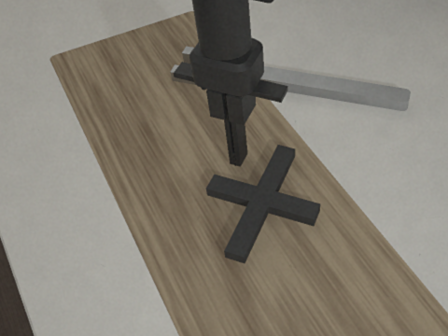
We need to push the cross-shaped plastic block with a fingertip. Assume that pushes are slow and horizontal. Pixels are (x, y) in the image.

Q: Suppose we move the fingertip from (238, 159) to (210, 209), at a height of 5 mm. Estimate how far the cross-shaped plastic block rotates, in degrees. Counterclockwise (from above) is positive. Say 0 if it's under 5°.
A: 36
